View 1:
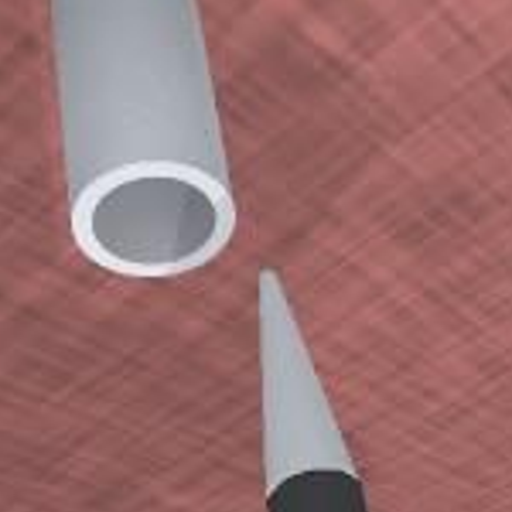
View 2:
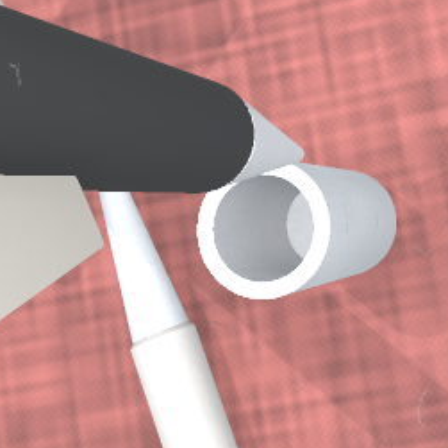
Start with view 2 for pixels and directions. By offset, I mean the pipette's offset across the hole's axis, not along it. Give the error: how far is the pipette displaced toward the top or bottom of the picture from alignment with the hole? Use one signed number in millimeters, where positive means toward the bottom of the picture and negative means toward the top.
-11 mm
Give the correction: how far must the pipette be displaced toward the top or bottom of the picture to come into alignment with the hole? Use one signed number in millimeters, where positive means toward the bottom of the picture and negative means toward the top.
+11 mm
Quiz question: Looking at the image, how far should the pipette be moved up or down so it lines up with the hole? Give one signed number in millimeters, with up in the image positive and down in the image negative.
-11 mm
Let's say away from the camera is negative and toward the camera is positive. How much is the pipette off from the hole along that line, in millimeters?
+8 mm
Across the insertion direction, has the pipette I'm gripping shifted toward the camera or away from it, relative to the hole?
It has shifted toward the camera.
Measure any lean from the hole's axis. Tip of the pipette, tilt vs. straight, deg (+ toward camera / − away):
-3°
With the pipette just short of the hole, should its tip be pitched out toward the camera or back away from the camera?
Out toward the camera
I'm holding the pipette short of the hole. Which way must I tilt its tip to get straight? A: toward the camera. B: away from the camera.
A
